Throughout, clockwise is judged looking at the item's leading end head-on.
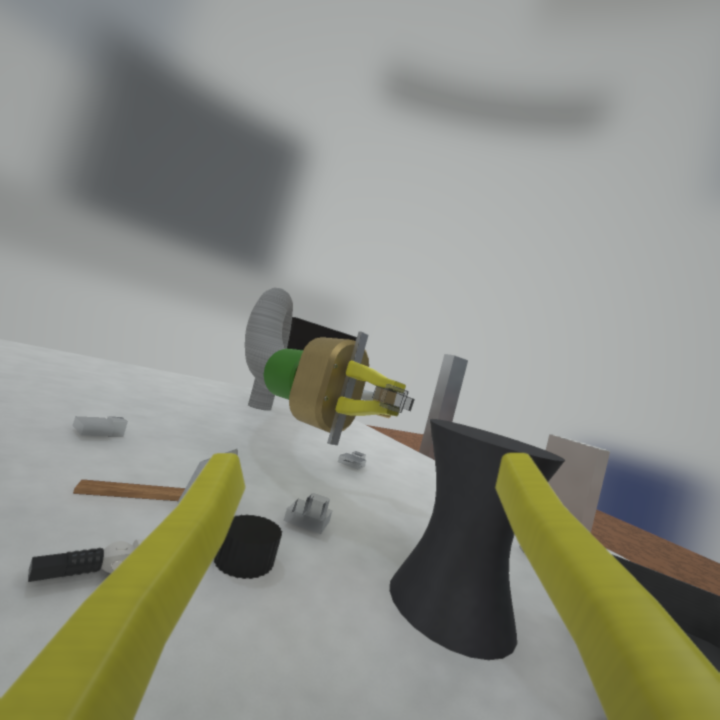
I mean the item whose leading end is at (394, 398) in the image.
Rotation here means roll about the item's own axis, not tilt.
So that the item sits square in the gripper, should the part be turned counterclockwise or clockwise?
counterclockwise
